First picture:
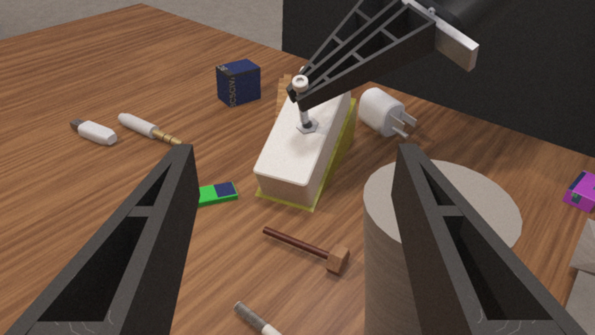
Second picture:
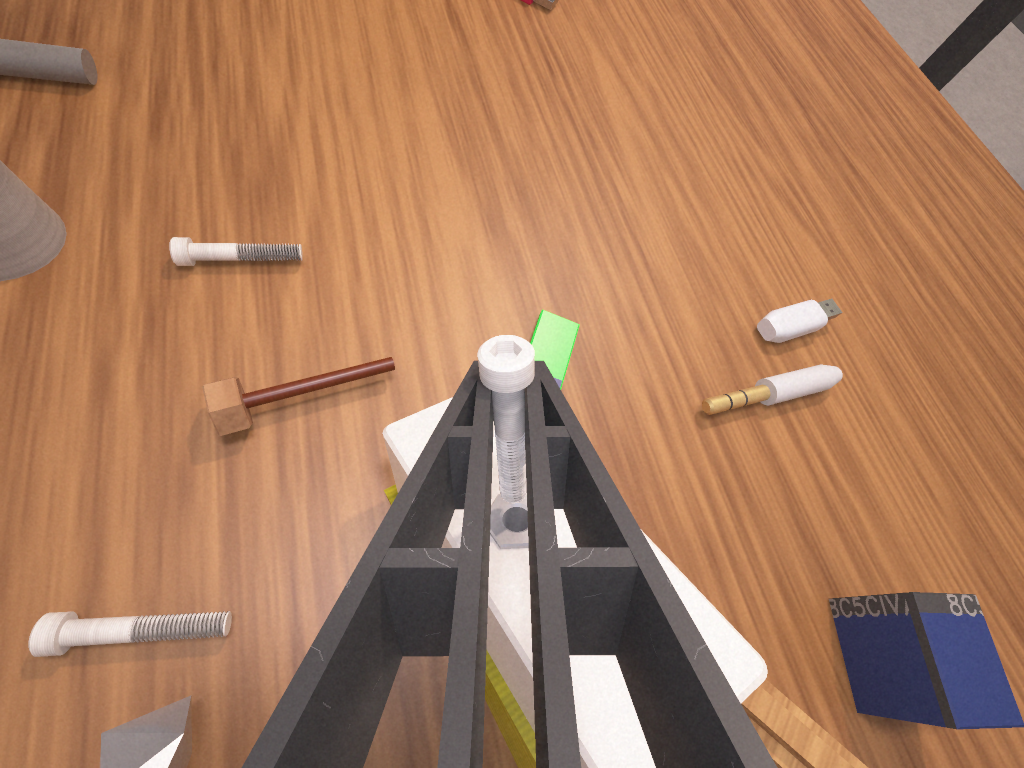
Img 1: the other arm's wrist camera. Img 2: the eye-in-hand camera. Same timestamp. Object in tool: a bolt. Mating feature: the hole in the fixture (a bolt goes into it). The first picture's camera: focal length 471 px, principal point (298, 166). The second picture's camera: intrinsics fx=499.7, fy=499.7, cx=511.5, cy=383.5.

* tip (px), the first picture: (304, 120)
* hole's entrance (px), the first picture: (307, 124)
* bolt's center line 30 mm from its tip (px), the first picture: (301, 91)
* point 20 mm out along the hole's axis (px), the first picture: (304, 105)
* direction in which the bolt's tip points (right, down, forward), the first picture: [0.08, 0.50, 0.86]
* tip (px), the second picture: (513, 492)
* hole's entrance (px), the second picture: (516, 517)
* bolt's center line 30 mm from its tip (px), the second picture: (508, 393)
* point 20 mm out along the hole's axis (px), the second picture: (517, 460)
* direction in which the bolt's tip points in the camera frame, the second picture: [0.03, 0.73, 0.69]
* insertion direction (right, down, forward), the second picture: [0.00, 0.74, 0.68]
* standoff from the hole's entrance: 6.7 mm
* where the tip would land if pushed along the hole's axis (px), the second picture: (513, 509)
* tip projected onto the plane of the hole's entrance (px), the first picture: (305, 126)
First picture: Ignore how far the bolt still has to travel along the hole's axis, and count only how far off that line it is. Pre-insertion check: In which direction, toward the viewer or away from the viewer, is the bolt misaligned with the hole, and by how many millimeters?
Toward the viewer, 1.6 mm
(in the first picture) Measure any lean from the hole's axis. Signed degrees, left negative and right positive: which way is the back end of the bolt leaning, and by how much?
+1.6°
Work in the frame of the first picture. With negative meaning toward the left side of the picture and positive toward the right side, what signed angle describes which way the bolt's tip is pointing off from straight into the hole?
-1.6°
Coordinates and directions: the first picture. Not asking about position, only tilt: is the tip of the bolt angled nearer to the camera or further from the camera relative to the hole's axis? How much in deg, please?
further, 1.5 degrees
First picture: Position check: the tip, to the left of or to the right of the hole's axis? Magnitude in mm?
left, 1.3 mm
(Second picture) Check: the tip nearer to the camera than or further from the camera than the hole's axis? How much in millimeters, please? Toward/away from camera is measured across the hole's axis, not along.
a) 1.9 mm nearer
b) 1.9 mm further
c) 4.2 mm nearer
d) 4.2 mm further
b
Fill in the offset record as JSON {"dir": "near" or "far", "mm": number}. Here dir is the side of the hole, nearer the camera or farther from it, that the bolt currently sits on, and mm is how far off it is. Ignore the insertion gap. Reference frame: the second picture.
{"dir": "far", "mm": 1.9}
